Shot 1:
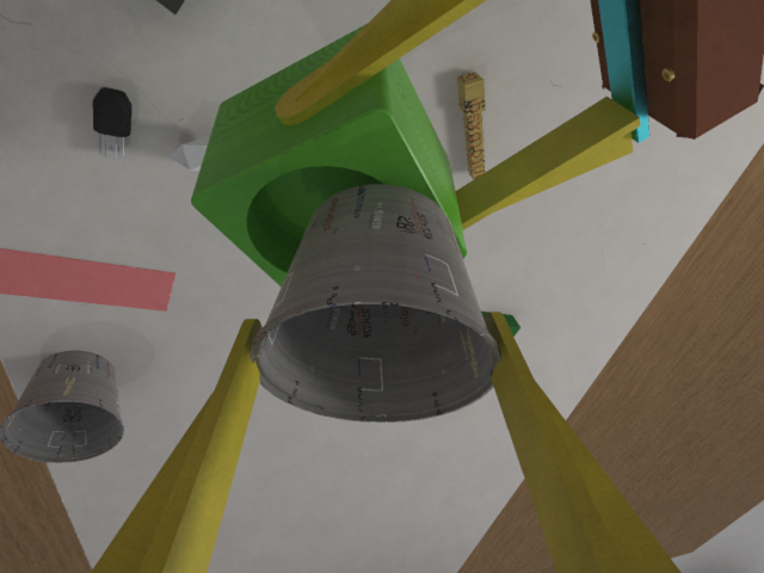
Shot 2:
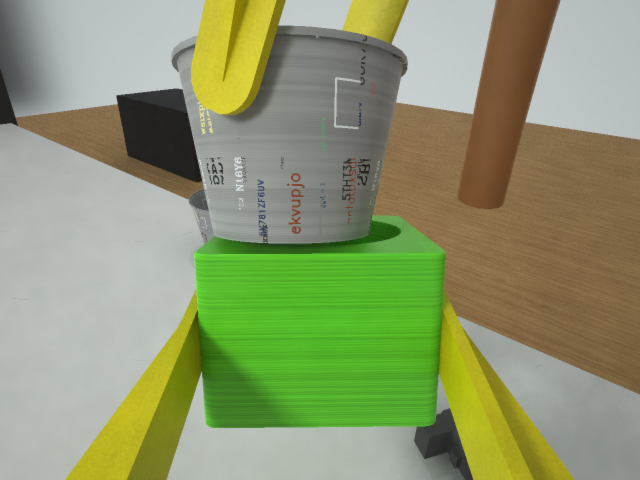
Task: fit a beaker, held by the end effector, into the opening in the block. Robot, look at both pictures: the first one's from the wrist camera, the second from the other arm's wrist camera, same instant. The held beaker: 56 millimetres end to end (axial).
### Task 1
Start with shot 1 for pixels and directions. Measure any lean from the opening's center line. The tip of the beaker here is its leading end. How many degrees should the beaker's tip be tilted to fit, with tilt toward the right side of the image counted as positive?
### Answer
-3.3°
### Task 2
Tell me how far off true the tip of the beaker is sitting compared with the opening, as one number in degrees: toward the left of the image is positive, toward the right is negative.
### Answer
-3.3°
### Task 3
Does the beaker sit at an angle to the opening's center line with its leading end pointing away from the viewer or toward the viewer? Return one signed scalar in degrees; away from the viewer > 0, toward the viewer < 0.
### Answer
-1.1
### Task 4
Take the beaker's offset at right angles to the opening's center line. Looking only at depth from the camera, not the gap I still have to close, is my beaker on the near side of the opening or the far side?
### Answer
It's on the far side.
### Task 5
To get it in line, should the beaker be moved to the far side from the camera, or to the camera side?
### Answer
To the camera side, 2.4 mm.
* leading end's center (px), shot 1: (380, 239)
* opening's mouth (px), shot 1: (329, 231)
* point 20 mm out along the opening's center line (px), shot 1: (327, 272)
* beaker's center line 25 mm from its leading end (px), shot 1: (378, 293)
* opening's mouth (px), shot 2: (323, 229)
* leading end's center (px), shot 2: (292, 231)
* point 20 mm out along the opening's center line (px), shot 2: (323, 177)
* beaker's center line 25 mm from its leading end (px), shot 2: (292, 160)
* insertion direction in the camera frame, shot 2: [0.00, 0.98, 0.20]
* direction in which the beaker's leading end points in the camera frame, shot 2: [-0.01, 0.99, 0.15]
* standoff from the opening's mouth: 1.8 mm
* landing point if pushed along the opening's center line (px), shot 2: (292, 236)
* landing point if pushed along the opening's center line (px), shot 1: (379, 236)
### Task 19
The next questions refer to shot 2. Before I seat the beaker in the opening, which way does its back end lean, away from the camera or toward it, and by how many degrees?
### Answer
Away from the camera, by 3.4 degrees.
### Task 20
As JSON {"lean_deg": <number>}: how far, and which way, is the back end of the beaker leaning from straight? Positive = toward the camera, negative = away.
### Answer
{"lean_deg": -3.4}
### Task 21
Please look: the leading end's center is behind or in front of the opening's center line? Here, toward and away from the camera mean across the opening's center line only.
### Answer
in front
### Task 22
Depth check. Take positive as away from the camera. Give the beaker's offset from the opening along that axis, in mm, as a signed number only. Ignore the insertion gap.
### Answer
-15.1
